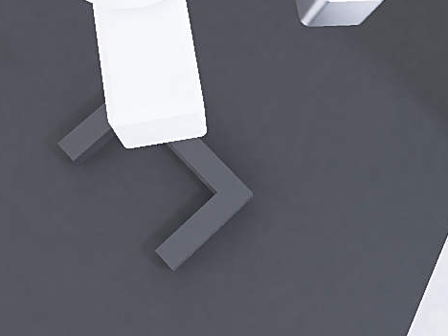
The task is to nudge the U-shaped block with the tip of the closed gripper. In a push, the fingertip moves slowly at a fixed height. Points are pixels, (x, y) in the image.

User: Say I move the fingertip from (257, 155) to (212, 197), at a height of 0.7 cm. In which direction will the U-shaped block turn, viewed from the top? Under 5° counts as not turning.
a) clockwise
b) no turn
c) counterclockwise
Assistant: a
